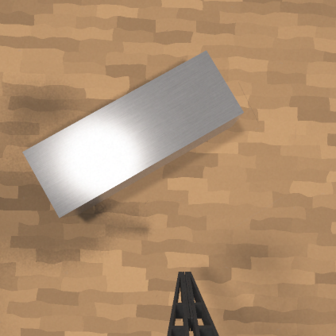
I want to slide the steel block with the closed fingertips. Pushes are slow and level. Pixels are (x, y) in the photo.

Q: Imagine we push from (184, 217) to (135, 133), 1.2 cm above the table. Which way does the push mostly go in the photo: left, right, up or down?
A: up

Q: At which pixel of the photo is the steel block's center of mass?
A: (137, 137)

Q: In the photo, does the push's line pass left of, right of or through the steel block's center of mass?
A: Through it

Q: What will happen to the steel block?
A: It slides along with almost no turn.
